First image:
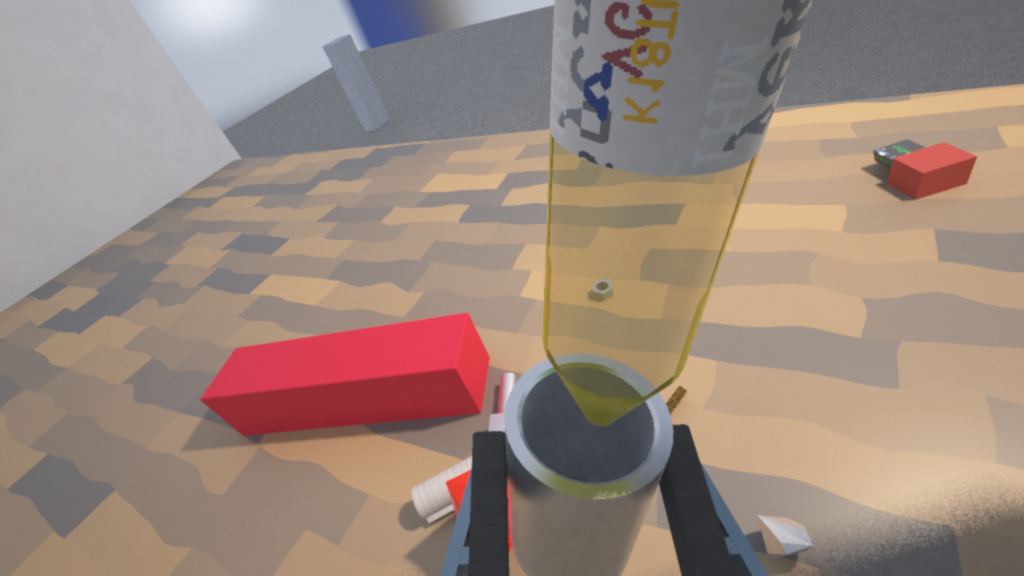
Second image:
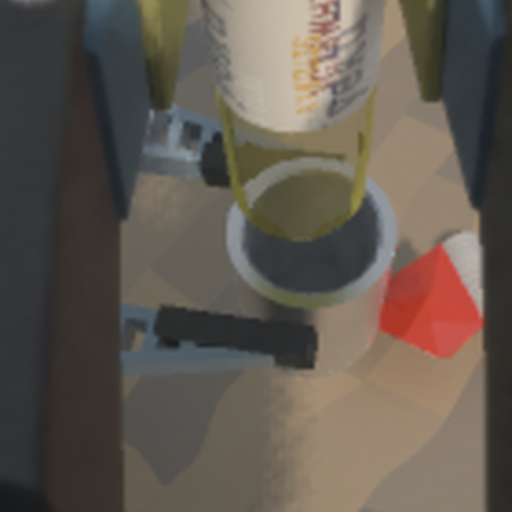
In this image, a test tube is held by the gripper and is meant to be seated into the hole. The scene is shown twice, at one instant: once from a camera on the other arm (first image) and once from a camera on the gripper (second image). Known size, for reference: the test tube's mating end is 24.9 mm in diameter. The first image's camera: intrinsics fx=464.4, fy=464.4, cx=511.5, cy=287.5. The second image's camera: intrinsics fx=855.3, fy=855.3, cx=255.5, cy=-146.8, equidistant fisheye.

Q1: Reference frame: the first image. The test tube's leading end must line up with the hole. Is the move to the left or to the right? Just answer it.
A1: left
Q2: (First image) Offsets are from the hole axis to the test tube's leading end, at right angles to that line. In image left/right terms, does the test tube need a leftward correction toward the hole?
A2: Yes
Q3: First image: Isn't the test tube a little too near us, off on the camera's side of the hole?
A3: Yes
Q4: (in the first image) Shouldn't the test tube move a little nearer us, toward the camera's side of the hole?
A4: No
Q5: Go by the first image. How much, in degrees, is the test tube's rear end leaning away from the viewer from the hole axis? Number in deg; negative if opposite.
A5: 0
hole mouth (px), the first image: (587, 416)
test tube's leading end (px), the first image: (599, 413)
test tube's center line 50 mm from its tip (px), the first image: (638, 201)
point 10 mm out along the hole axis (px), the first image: (591, 388)
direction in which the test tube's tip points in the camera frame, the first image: [0.02, 0.76, 0.65]
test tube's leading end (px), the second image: (299, 228)
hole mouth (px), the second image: (311, 229)
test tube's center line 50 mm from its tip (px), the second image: (296, 98)
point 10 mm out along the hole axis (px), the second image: (311, 209)
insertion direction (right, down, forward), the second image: [0.05, 0.76, 0.65]
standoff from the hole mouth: 4.3 mm
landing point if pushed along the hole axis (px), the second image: (300, 236)
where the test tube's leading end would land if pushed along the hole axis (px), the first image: (597, 425)
